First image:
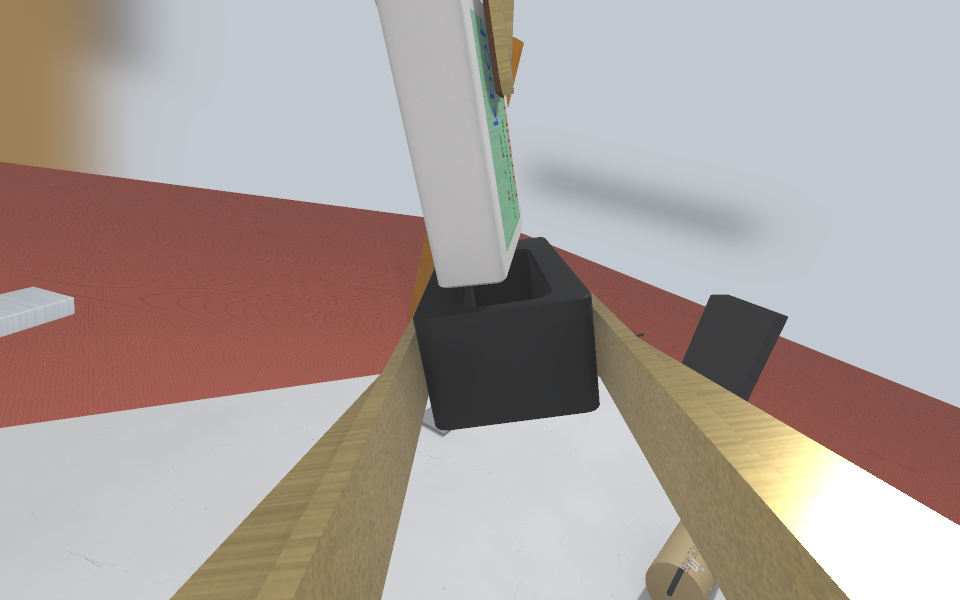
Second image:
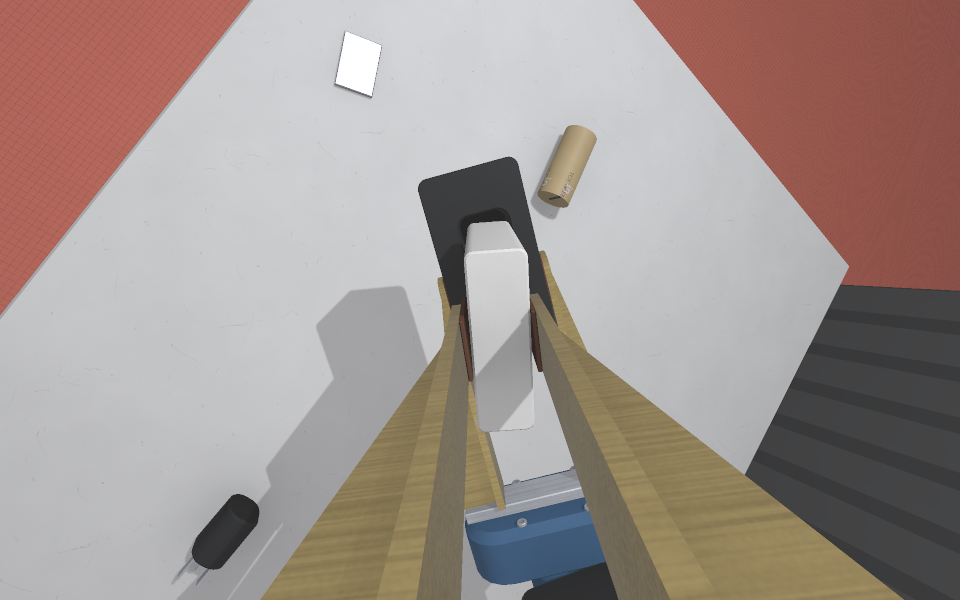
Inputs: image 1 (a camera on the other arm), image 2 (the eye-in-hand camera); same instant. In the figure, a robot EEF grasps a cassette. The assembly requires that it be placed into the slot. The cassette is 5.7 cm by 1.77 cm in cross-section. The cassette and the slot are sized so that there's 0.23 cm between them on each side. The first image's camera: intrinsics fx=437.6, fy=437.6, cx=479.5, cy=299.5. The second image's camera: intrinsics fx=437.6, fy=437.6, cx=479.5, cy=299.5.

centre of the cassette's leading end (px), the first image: (488, 251)
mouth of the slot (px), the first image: (501, 271)
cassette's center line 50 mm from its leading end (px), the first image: (457, 70)
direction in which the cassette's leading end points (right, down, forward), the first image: [0.17, 0.91, 0.38]
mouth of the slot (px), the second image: (498, 281)
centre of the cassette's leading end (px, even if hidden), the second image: (492, 288)
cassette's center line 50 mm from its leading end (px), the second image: (498, 329)
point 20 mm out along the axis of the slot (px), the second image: (500, 289)
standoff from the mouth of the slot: 0.73 cm
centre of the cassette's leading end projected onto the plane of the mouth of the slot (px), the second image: (492, 285)
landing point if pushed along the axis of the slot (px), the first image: (491, 274)

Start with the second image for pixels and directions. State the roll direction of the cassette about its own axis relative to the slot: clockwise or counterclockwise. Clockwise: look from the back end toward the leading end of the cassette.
clockwise

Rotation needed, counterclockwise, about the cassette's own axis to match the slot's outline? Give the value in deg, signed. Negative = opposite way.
+11

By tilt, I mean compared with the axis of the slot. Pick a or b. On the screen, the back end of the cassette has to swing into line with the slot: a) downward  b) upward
b

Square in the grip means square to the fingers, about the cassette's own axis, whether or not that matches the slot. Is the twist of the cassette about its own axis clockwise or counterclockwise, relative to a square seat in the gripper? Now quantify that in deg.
clockwise, 4°

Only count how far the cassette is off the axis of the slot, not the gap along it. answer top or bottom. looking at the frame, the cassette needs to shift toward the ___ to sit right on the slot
top

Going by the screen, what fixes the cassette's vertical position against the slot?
Bring it higher
